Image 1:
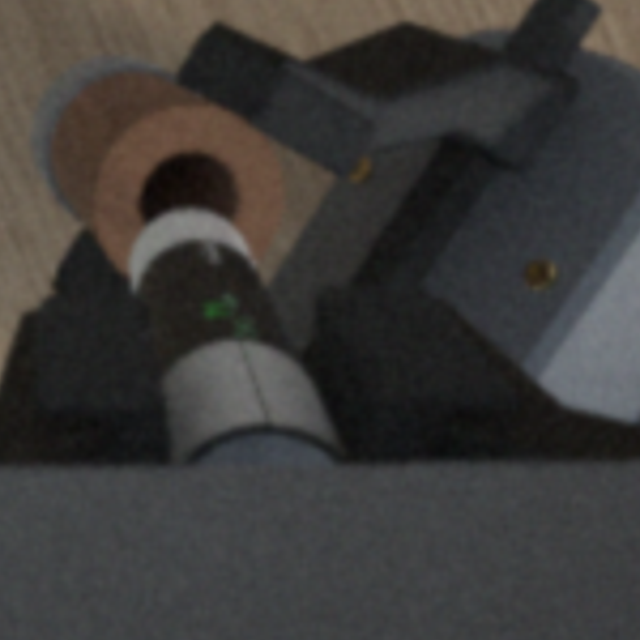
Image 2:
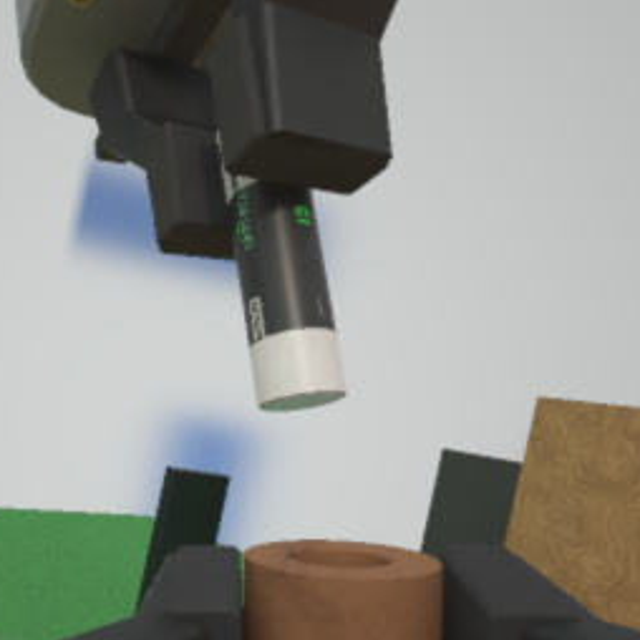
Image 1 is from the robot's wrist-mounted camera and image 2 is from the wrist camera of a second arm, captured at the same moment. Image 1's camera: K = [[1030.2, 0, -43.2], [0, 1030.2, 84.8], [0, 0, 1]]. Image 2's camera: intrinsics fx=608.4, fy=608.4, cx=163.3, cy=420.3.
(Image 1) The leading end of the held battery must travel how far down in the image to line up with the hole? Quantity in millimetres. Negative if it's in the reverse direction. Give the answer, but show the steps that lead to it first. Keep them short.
Tip at [189, 264], hole at [189, 201]
Gap along the axis ≈ 23.3 mm
Pushed straight in, it lands at [139, 212]
Its miss has a component of 9.8 px down in the image
Scale that way ≈ 6.69 px/mm
Offset = 9.8 / 6.69 = 1.5 mm
Answer: -1.5
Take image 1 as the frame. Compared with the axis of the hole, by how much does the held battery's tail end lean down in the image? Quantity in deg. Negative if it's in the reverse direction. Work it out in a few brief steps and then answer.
Tip at [189, 264]
30 mm back along its center line: [225, 383]
If it were straight, that would be at [287, 367]
The difference has a component of 16.7 px down in the image
At about 10.07 px/mm, that's 16.7 / 10.07 = 1.7 mm
Its tail end leans asin(1.7 / 30) = 3° that way, so its tip points up in the image
Answer: +3
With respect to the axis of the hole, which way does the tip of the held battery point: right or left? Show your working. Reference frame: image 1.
Tip at [189, 264]
30 mm back along its center line: [225, 383]
If it were straight, that would be at [287, 367]
The difference has a component of 58.6 px left
At about 10.33 px/mm, that's 58.6 / 10.33 = 5.7 mm
Its tail end leans asin(5.7 / 30) = 11° that way, so its tip points right
Answer: Right
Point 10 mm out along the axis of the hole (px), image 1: [212, 220]
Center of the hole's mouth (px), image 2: [338, 556]
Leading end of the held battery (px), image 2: [302, 403]
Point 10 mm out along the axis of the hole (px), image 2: [338, 489]
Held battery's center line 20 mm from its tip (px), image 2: [283, 287]
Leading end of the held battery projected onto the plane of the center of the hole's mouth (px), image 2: [302, 548]
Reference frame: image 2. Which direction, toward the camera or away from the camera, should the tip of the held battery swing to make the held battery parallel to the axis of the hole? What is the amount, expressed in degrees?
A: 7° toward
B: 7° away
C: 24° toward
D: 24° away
B
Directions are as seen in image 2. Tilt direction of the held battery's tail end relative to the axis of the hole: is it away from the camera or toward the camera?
Away
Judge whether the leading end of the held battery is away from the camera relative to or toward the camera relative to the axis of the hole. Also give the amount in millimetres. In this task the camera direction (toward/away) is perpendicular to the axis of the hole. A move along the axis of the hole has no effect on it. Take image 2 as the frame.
5.1 mm away
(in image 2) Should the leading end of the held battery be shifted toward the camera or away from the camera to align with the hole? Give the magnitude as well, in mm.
5.1 mm toward
